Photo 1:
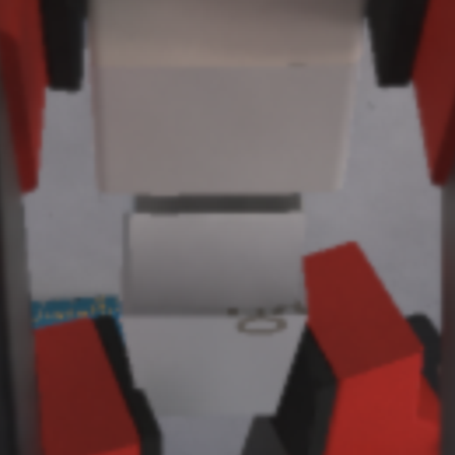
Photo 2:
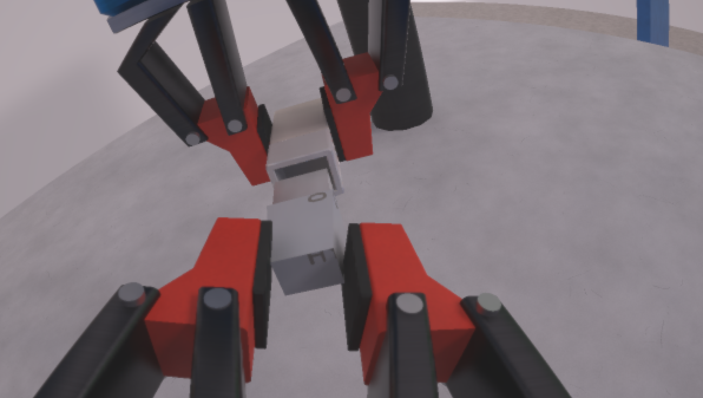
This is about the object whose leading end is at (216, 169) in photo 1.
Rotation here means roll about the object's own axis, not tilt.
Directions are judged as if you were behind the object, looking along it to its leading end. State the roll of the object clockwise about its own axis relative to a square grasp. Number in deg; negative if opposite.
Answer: -19

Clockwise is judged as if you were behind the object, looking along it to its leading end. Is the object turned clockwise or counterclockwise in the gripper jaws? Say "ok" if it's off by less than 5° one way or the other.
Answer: counterclockwise

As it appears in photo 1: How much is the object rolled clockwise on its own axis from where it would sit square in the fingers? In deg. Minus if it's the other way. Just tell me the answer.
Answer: +19

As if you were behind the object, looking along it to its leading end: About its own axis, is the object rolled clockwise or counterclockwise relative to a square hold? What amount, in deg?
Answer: counterclockwise, 19°
